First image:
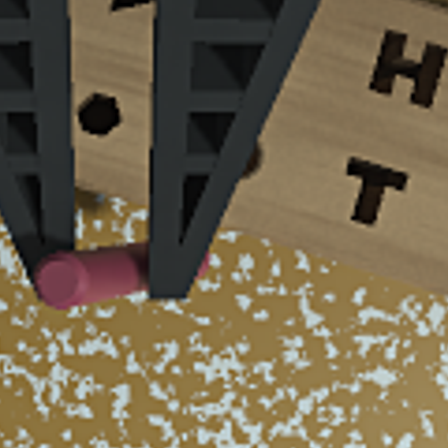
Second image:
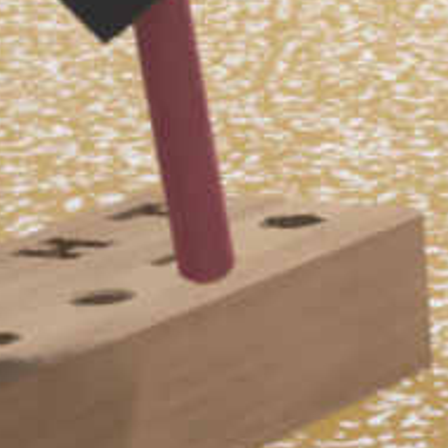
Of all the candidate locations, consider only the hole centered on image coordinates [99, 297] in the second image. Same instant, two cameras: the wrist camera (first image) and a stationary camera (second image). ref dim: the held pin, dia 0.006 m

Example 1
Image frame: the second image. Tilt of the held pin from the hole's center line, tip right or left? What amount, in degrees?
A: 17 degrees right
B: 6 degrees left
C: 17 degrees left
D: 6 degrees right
D

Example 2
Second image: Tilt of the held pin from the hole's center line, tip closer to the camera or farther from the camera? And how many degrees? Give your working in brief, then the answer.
If it were straight, the held pin would be seen about 78° from end-on
It's seen about 61° from end-on
Its tail end leans 78 - 61 = 17° closer to the camera, so its tip points farther from the camera
So: farther, 17 degrees

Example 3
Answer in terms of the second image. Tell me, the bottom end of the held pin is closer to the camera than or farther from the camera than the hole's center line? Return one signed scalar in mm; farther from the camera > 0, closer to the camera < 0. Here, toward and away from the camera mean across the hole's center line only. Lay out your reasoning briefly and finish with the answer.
Tip at (207, 273), hole at (99, 297)
Gap along the axis ≈ 4.0 mm
Pushed straight in, it lands at (210, 311)
Its miss has a component of 22.5 px closer to the camera
Scale that way ≈ 2.16 px/mm
Offset = 22.5 / 2.16 = 10.4 mm
So: -10.4

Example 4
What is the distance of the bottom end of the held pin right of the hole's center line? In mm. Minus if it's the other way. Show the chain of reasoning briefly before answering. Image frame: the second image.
Tip at (207, 273), hole at (99, 297)
Gap along the axis ≈ 4.0 mm
Pushed straight in, it lands at (210, 311)
Its miss has a component of 110.1 px right
Scale that way ≈ 9.78 px/mm
Offset = 110.1 / 9.78 = 11.3 mm
So: 11.3
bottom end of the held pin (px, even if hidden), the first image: (190, 258)
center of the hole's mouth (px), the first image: (236, 153)
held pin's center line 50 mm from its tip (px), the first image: (63, 280)
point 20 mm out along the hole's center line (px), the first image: (248, 151)
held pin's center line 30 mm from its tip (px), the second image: (160, 9)
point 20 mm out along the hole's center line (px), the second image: (85, 107)
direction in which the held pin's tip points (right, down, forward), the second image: [0.14, 0.89, 0.44]
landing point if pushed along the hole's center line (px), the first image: (188, 256)

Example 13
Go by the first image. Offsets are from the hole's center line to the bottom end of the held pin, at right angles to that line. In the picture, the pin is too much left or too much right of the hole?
Too much left

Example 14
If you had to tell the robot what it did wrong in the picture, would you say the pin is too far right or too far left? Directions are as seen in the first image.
I'd say it's too far left.
